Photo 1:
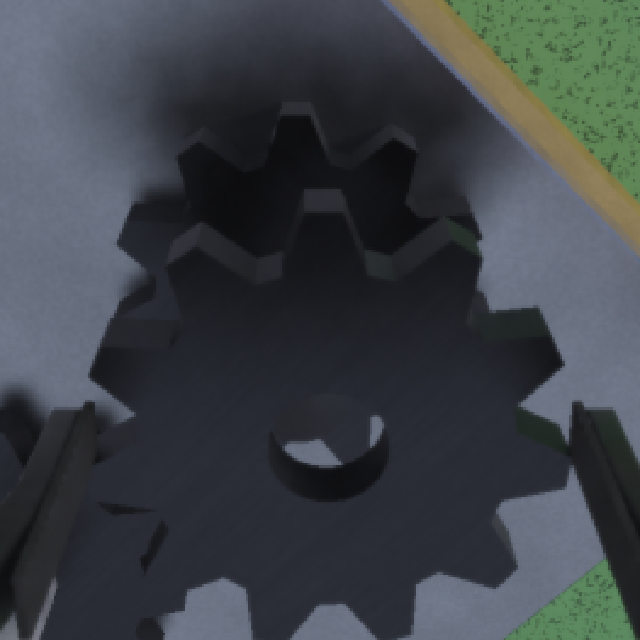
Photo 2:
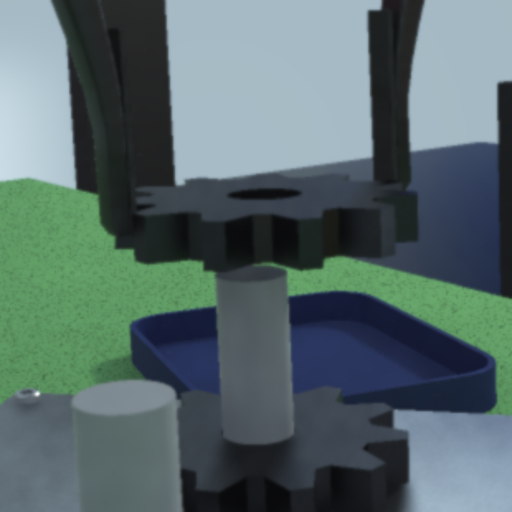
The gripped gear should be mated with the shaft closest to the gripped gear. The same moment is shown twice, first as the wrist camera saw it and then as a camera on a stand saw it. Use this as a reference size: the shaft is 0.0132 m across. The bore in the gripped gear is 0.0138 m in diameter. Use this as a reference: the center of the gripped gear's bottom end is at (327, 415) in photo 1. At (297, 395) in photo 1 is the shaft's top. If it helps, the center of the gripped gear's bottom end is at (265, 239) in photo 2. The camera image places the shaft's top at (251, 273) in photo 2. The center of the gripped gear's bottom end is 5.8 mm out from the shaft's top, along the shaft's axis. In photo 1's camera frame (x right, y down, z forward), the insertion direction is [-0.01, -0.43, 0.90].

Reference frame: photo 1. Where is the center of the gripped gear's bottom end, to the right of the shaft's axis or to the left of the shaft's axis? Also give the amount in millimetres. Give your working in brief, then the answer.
Leading end at (327, 415), shaft at (297, 395)
Gap along the axis ≈ 5.8 mm
Pushed straight on, it lands at (326, 394)
Its miss has a component of 28.9 px to the right
Scale that way ≈ 8.18 px/mm
Offset = 28.9 / 8.18 = 3.5 mm
So: right, 3.5 mm
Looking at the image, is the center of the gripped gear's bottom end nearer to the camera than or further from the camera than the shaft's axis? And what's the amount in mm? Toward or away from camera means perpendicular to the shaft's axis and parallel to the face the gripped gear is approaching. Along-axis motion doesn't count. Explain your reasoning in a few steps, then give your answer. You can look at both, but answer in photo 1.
Photo 1: leading end at (327, 415), shaft at (297, 395)
Photo 2: leading end at (265, 239), shaft at (251, 273)
Let g be the gap along the axis, d the offset away from photo 1's camera, and s the offset to the right in photo 1
s ≈ 3.5 mm
In photo 1 it looks 2.3 mm out along the axis: 0.44 g + 0.9 d - 0.02 s = 2.3
In photo 2 it looks 6.1 mm out along the axis: 0.97 g - 0.2 d + 0.11 s = 6.1
Solving: g = 5.8 mm, d = -0.2 mm
So: nearer, 0.2 mm
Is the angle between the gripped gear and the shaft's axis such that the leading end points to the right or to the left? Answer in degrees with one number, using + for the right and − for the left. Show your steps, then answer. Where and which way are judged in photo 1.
Leading end at (327, 415)
10 mm back along its center line: (328, 456)
If it were straight, that would be at (327, 456)
The difference has a component of 1.3 px to the right
At about 9.05 px/mm, that's 1.3 / 9.05 = 0.1 mm
Its rear end leans asin(0.1 / 10) = 1° that way, so its leading end points to the left
So: -1
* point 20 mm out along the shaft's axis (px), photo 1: (295, 476)
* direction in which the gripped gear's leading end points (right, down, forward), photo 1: [-0.02, -0.43, 0.90]
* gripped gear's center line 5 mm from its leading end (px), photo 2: (264, 212)
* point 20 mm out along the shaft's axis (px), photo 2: (245, 164)
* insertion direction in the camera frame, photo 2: [0.05, 0.99, 0.14]
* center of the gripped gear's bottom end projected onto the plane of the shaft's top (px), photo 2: (267, 270)
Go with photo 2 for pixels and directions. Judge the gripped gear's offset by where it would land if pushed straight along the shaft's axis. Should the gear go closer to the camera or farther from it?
Closer
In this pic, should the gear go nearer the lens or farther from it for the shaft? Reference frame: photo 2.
Nearer
